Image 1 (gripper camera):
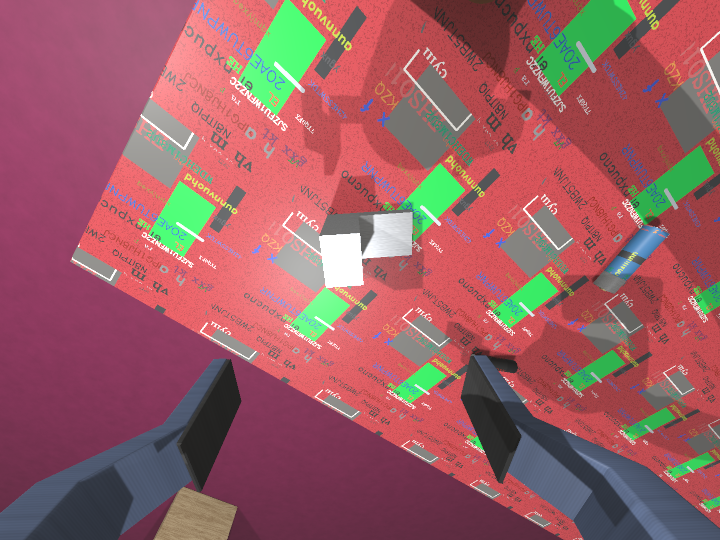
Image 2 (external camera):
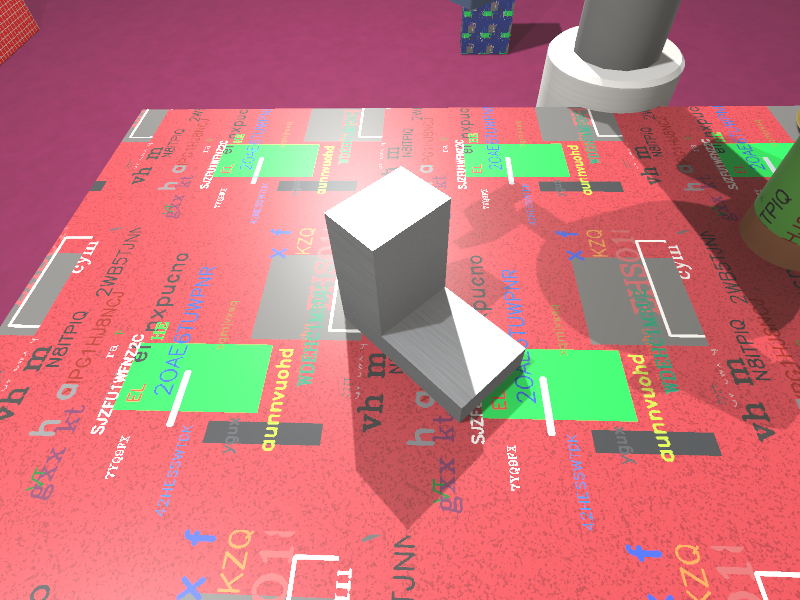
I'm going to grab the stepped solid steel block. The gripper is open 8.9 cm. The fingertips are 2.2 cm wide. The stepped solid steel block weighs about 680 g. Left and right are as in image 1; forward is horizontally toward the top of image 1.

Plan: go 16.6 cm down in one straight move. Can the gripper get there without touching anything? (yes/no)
no
